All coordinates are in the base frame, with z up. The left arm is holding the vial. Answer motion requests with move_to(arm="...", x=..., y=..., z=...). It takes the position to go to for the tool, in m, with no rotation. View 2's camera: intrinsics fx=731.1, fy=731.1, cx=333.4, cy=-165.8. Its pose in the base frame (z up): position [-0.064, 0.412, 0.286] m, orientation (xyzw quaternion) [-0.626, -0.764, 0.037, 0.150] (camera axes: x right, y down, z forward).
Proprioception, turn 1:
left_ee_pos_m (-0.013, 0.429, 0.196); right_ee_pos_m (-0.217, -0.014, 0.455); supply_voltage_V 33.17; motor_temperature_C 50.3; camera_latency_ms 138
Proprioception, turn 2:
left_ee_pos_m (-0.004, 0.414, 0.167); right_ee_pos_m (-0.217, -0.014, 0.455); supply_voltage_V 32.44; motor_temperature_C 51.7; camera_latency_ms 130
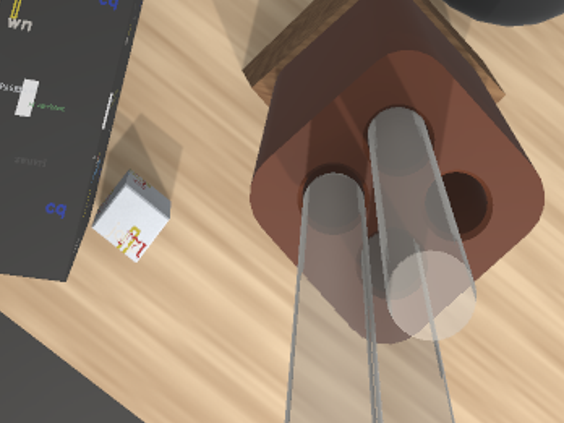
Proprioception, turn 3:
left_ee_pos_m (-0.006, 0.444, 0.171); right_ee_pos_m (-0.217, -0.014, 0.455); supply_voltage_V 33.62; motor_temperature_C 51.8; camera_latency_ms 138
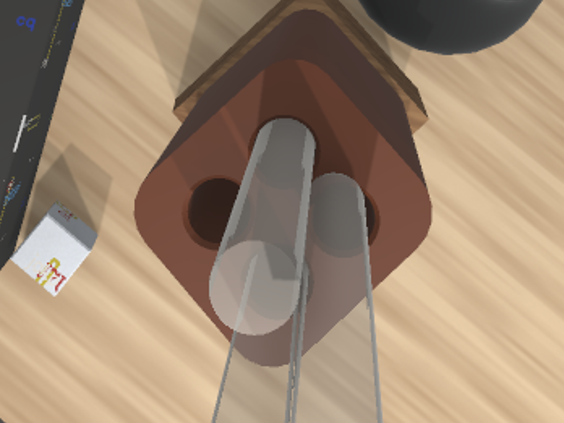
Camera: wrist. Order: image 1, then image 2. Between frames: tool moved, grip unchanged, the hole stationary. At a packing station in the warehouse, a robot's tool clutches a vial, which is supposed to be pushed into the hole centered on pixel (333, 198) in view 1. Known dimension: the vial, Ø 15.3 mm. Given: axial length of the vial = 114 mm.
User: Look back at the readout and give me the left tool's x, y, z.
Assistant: (-0.006, 0.444, 0.171)
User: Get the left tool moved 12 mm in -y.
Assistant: move_to(arm="left", x=-0.006, y=0.432, z=0.171)
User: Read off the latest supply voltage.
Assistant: 33.62 V
